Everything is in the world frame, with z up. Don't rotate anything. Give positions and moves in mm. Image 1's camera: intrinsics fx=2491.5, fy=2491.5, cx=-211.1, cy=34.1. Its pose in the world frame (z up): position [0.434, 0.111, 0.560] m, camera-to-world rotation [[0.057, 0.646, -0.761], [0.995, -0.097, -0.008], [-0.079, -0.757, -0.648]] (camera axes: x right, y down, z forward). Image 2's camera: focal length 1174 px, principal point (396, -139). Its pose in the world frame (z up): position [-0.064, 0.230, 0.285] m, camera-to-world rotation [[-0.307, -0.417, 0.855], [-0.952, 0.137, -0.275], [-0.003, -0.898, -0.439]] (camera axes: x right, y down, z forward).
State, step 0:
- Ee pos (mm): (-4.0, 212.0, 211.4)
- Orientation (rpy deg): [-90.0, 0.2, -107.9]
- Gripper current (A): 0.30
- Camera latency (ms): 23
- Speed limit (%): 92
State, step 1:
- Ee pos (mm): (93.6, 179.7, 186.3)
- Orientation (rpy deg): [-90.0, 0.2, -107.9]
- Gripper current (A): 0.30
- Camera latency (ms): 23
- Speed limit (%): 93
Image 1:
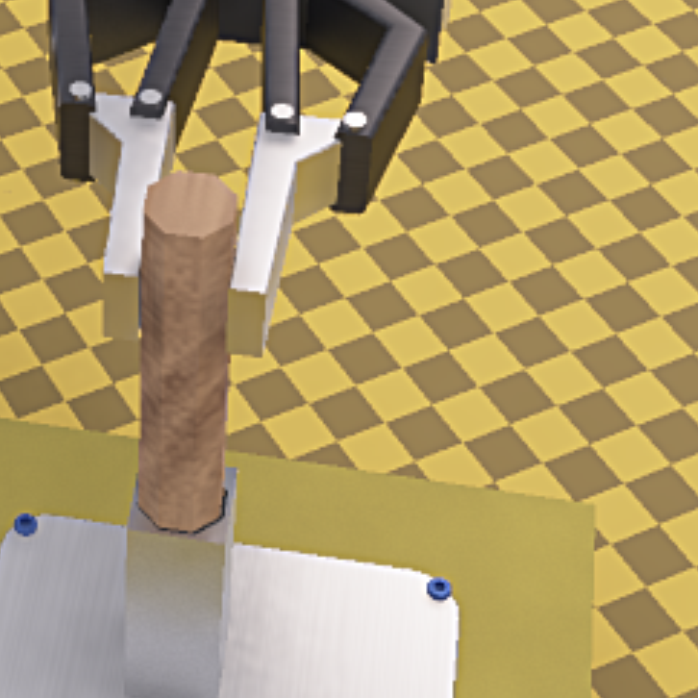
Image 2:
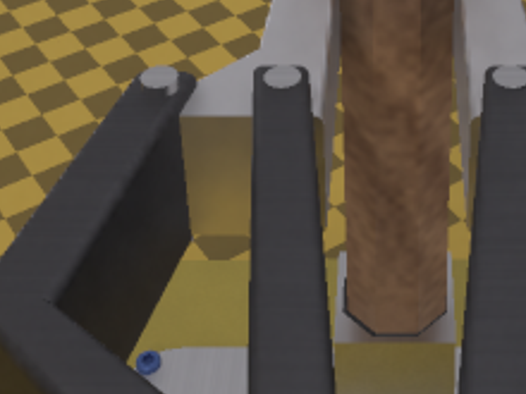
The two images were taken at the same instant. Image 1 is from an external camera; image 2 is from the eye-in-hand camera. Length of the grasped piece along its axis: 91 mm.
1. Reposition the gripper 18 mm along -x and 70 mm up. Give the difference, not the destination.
(-18.0, 0.0, 70.0)
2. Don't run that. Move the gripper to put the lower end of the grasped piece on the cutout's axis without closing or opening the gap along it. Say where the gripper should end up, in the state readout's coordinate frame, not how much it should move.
(93.7, 180.0, 186.3)
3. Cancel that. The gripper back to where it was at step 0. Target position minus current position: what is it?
(-97.6, 32.3, 25.1)
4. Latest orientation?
[-90.0, 0.2, -107.9]
